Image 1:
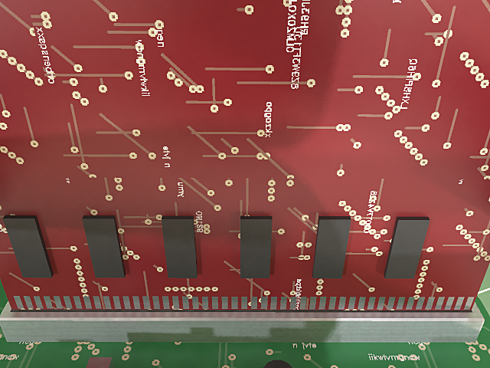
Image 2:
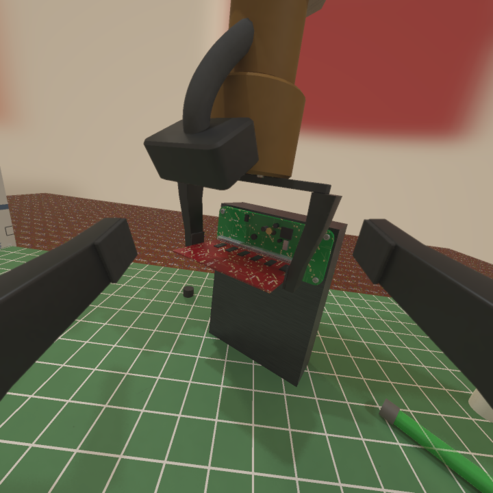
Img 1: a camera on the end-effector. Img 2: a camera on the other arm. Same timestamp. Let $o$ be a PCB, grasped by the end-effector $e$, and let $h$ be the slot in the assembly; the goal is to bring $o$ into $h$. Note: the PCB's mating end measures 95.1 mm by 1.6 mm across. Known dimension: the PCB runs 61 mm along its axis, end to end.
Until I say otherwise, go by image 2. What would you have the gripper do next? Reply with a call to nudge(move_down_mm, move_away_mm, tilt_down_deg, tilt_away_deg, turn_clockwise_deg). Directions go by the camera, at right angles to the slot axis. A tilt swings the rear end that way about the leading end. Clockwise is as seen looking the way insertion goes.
nudge(0.0, 0.0, 0, 0, 0)
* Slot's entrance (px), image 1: (241, 308)
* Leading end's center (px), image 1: (242, 307)
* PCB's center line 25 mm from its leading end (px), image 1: (242, 209)
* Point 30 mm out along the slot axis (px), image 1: (242, 187)
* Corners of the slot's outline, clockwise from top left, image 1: (23, 303), (459, 304), (463, 312), (19, 311)
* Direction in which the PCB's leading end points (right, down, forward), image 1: [-0.01, 0.84, 0.54]
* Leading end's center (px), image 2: (255, 251)
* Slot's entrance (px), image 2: (255, 251)
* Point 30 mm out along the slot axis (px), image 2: (238, 258)
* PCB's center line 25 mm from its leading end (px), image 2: (241, 257)
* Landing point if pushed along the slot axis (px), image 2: (255, 251)
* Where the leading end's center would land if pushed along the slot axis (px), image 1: (242, 308)
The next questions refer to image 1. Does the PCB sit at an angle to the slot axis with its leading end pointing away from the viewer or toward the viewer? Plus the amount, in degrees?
Toward, 0.3°
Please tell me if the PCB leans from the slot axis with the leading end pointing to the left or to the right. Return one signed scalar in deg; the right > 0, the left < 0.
-0.1
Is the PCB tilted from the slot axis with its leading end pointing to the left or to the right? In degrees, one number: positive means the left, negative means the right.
0.1
